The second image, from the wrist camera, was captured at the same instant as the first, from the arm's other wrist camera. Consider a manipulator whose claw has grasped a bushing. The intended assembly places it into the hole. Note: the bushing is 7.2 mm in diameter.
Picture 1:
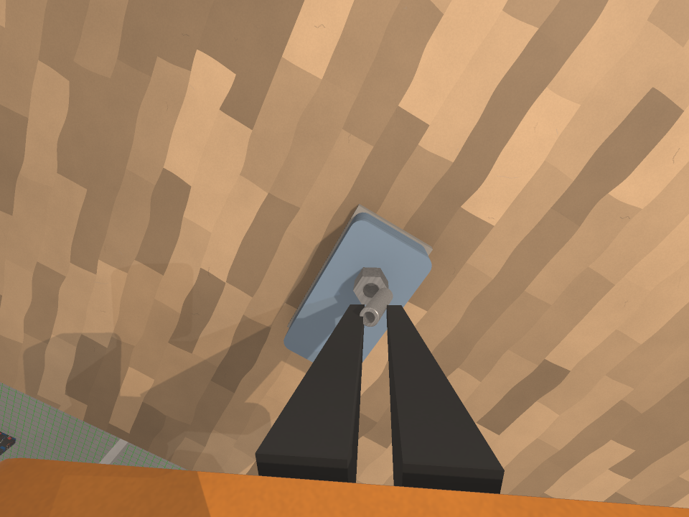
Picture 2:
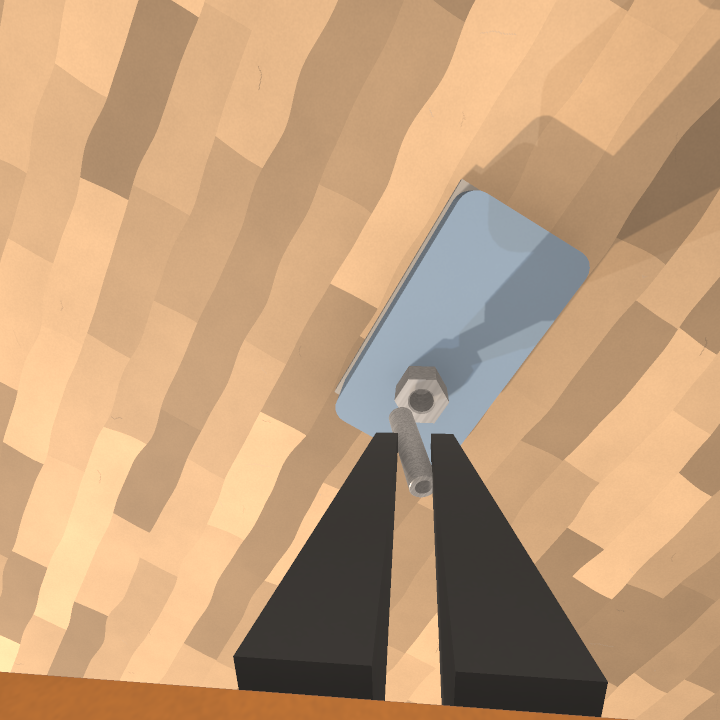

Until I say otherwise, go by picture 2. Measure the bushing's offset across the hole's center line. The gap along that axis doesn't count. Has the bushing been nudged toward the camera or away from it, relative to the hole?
Away from it
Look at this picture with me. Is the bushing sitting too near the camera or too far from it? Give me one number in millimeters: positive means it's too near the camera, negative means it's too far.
-1.7 mm
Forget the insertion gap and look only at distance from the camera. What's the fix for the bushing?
Move it toward the camera.
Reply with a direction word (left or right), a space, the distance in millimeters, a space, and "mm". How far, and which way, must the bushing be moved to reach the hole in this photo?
right 6.3 mm
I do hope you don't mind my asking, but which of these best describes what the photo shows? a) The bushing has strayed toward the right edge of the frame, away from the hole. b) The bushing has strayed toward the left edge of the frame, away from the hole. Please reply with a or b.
b
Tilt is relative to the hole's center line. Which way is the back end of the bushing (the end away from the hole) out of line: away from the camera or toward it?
Away from the camera
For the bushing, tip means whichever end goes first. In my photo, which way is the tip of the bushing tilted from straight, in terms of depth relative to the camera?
Toward the camera
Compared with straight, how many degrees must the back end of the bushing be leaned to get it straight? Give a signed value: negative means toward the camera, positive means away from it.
-10°
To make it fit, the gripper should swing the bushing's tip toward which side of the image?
Right
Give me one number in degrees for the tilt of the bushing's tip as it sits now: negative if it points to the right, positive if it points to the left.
+13°
